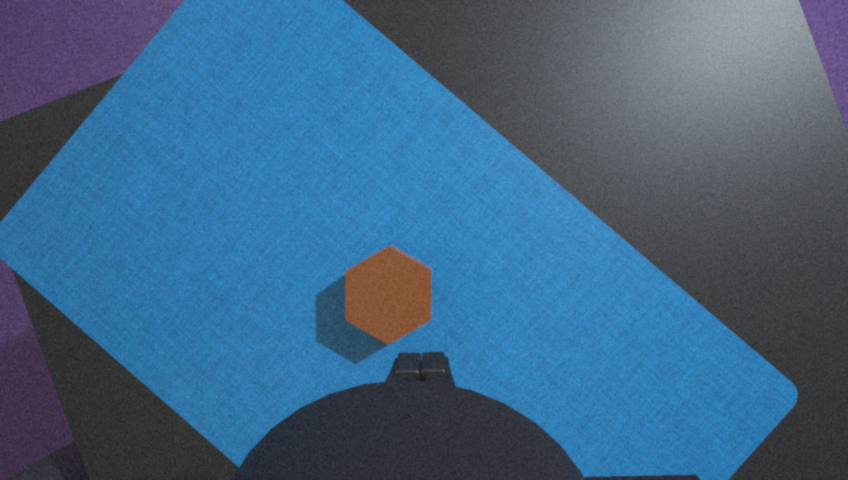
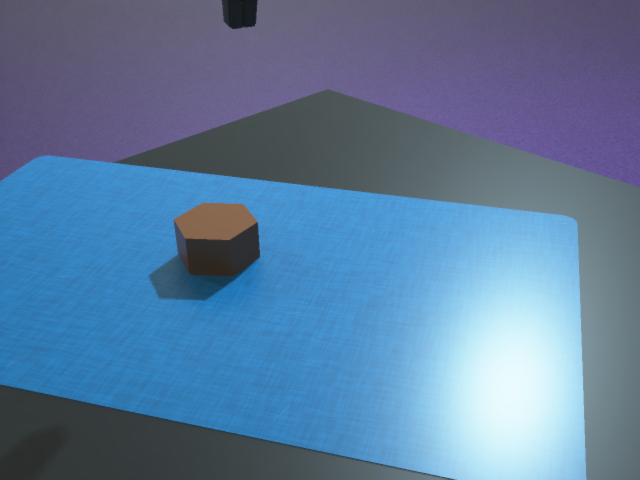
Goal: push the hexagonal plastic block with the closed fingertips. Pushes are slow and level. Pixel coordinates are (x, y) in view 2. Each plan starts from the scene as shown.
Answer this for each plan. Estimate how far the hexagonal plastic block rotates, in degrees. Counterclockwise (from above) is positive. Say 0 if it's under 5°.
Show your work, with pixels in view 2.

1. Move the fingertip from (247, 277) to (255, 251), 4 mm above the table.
Center of mass: (217, 238)
Looking along the push, its line passes 26 mm right of the center of mass.
Pushing on the right turns it counterclockwise.
Answer: 19

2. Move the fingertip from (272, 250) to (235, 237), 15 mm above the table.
Center of mass: (217, 238)
Looking along the push, its line passes 7 mm right of the center of mass.
Pushing on the right turns it counterclockwise.
Answer: 9
